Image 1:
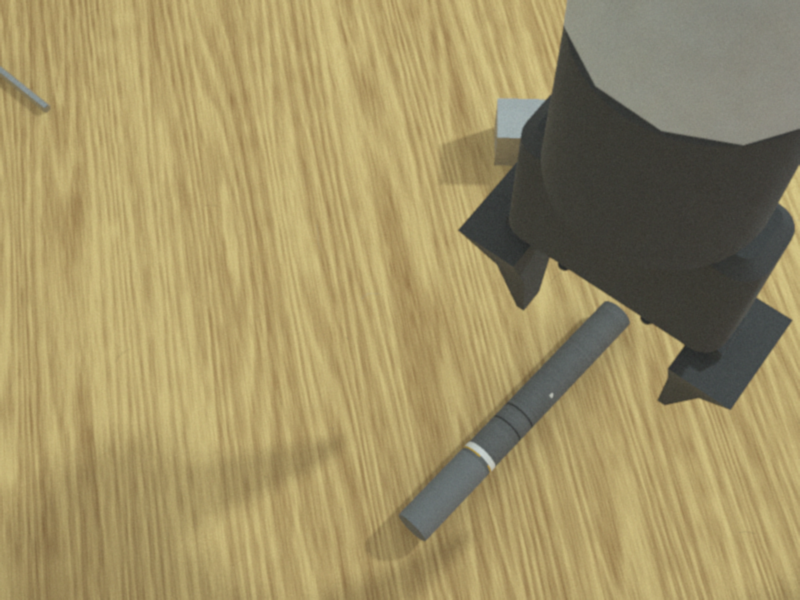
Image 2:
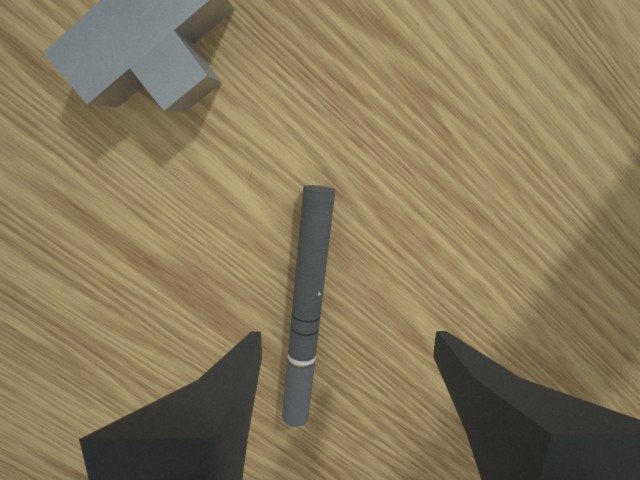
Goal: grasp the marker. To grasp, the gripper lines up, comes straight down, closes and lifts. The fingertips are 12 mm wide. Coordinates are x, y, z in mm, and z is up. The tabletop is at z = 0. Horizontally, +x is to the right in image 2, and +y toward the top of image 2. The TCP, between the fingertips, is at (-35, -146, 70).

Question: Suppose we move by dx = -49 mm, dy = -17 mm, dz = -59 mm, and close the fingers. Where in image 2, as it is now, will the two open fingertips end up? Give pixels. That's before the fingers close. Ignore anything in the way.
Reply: (186, 308) and (306, 308)

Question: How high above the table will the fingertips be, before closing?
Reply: 11 mm

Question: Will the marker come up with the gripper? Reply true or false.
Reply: false
